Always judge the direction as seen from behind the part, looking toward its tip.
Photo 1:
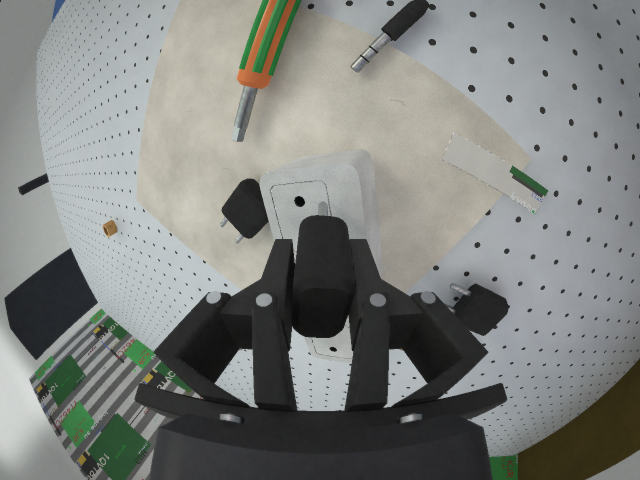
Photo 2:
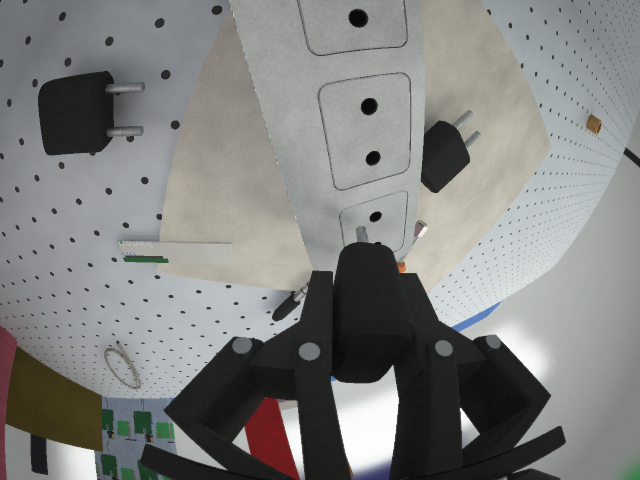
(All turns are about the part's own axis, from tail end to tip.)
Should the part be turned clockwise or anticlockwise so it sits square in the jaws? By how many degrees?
Anticlockwise, 6 degrees
